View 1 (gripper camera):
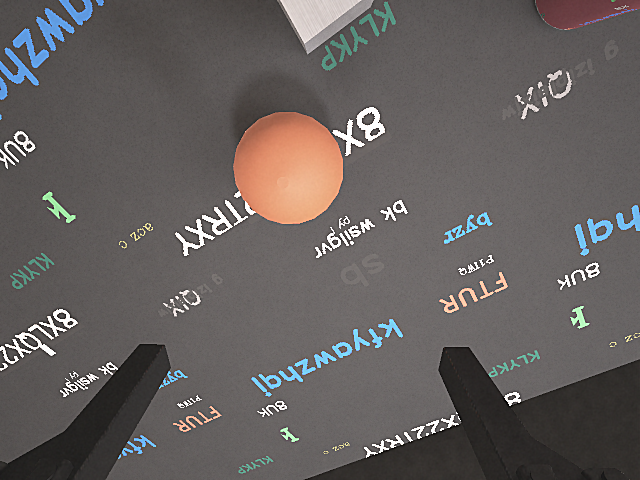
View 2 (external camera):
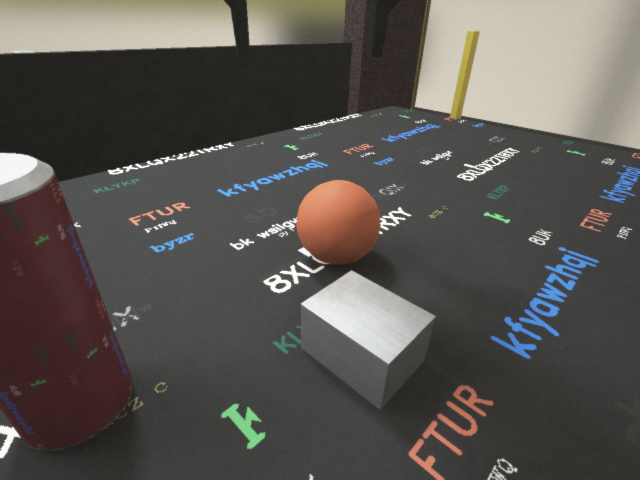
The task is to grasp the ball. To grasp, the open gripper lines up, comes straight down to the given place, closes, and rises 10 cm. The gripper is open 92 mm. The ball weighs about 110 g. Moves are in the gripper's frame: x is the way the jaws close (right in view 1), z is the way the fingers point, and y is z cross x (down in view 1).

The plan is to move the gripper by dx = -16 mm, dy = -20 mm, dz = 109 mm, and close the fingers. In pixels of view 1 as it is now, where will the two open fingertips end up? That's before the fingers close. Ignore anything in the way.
(217, 204) and (360, 205)

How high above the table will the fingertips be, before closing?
51 mm

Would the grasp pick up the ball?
No

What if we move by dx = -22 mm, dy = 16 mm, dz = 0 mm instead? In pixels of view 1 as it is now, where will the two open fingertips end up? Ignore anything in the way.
(115, 390) and (370, 392)

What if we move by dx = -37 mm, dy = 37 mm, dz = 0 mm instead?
(93, 426) and (330, 429)

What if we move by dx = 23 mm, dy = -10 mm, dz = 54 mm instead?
(262, 257) and (450, 259)

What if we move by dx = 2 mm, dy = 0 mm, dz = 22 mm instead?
(198, 316) and (426, 318)

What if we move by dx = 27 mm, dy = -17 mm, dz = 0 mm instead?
(241, 316) and (535, 319)

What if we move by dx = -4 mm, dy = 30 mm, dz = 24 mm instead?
(197, 364) and (400, 366)

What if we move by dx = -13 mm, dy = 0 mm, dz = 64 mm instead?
(200, 264) and (372, 266)

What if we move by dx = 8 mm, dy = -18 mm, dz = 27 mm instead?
(209, 270) and (443, 272)
